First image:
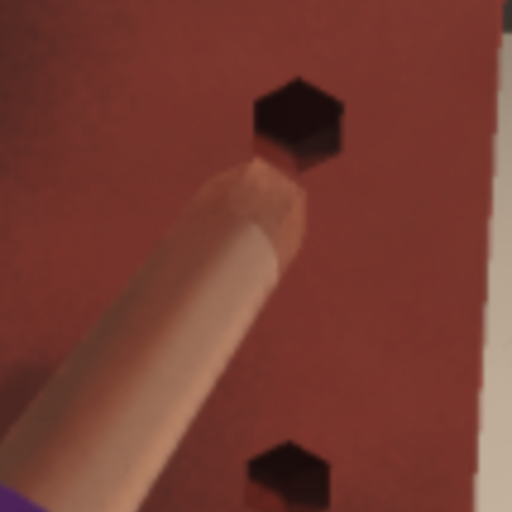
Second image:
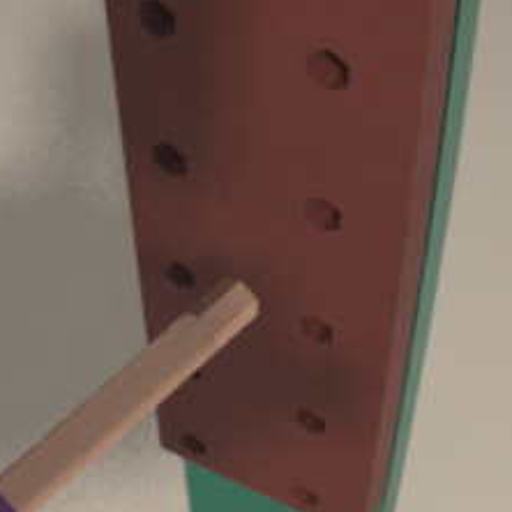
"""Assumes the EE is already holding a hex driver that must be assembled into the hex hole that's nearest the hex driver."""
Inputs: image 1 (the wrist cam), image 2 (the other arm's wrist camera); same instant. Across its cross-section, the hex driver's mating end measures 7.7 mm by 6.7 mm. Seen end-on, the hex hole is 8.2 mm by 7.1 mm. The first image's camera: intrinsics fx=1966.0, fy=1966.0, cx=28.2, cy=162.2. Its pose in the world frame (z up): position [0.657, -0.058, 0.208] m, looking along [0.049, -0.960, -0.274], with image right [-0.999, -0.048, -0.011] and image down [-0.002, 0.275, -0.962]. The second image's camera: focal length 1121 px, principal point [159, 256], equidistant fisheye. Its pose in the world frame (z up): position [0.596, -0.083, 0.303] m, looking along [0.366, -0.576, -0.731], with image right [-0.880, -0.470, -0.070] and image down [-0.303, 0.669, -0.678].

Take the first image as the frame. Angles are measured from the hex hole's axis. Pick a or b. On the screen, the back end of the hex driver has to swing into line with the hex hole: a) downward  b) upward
b
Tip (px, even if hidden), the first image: [257, 208]
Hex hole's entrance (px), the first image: [297, 126]
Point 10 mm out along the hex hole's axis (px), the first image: [301, 161]
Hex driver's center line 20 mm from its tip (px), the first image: [173, 326]
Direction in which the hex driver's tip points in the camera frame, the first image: [0.35, -0.34, 0.87]
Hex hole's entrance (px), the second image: [321, 214]
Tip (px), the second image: [243, 294]
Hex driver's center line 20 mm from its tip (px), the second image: [154, 373]
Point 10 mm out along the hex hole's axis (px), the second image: [295, 252]
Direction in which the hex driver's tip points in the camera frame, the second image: [0.71, -0.60, 0.38]
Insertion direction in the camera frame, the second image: [0.52, -0.65, 0.55]
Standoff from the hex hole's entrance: 22 mm
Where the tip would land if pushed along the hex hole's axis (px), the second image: [304, 208]
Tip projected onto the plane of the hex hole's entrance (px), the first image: [255, 126]
